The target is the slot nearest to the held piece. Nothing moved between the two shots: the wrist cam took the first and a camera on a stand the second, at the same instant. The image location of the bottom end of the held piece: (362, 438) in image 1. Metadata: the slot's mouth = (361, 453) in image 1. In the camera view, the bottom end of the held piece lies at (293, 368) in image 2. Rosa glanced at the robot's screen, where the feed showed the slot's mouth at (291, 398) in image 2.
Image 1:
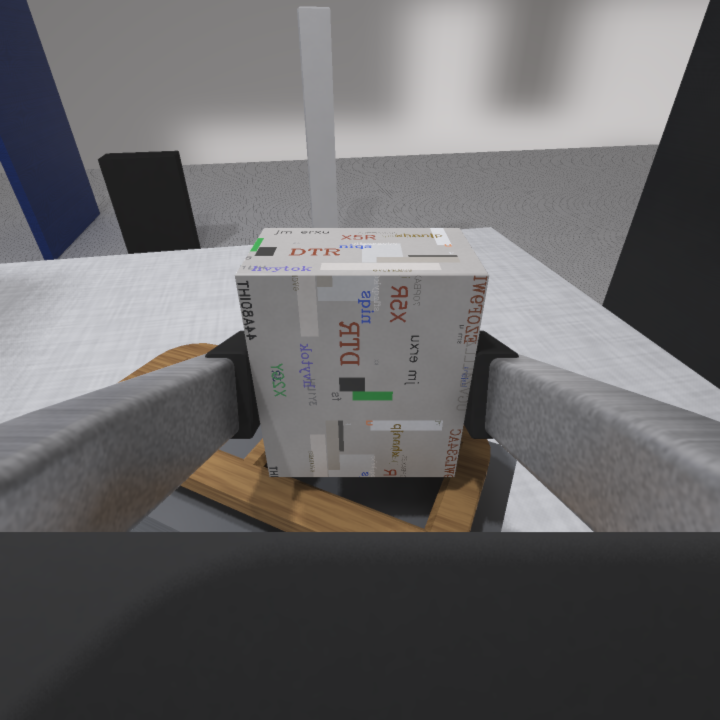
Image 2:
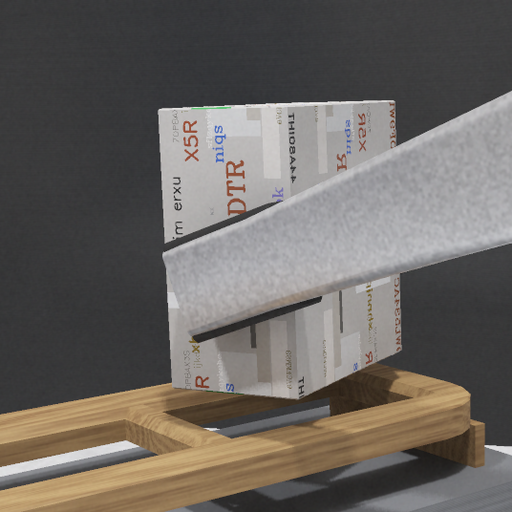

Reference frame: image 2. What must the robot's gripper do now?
Turn the held piece 25° clockwise, as seen from its top. Then guide it straight in.
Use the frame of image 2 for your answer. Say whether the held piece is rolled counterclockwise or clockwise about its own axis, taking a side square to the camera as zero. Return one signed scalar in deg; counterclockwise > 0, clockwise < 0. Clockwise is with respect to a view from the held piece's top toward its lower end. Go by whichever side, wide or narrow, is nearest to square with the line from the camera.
-30
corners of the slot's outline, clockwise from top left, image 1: (314, 400), (456, 444), (424, 524), (262, 462)
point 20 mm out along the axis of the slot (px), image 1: (360, 403)
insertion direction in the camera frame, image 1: [0.00, 0.82, 0.58]
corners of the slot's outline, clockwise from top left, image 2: (154, 404), (338, 368), (424, 392), (234, 434)
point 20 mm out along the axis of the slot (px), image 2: (289, 310)
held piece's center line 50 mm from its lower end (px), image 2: (284, 144)
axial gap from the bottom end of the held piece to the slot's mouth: 7 mm
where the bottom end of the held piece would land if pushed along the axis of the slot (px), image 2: (293, 398)
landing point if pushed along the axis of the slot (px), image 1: (362, 454)
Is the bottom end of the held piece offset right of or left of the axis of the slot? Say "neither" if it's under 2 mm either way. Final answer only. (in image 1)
neither
